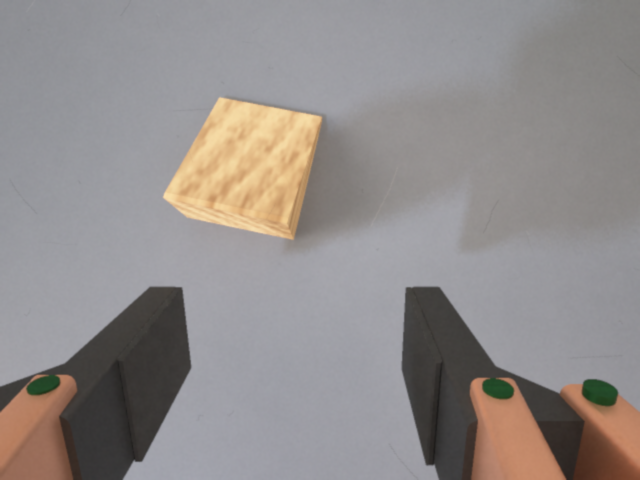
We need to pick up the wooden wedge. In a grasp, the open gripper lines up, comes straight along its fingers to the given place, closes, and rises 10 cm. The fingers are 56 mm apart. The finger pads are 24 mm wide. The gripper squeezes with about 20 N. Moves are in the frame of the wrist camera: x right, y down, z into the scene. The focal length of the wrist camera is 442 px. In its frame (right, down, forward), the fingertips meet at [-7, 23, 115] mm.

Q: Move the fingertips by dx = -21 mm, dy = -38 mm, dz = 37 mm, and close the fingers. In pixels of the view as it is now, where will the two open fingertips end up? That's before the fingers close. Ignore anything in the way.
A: [158, 196] and [321, 195]

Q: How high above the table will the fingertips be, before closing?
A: 27 mm

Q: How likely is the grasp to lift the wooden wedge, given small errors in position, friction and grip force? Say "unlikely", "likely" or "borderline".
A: borderline

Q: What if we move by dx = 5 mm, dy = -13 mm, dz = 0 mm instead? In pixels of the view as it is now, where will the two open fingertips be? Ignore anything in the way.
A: [207, 277] and [423, 277]
